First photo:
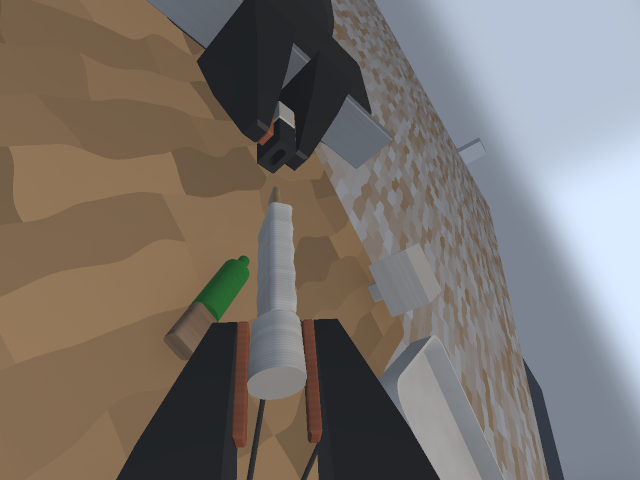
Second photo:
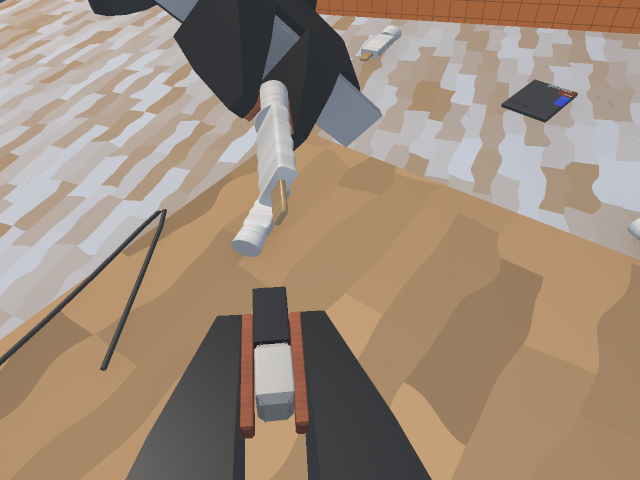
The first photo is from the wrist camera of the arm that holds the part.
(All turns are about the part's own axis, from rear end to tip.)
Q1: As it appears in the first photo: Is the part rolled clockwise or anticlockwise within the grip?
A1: clockwise

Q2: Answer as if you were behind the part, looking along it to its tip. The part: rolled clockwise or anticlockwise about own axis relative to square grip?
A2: clockwise

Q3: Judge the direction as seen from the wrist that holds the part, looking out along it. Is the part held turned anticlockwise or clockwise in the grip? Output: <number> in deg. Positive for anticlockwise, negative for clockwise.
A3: -16

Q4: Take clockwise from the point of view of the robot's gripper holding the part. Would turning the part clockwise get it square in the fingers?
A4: no
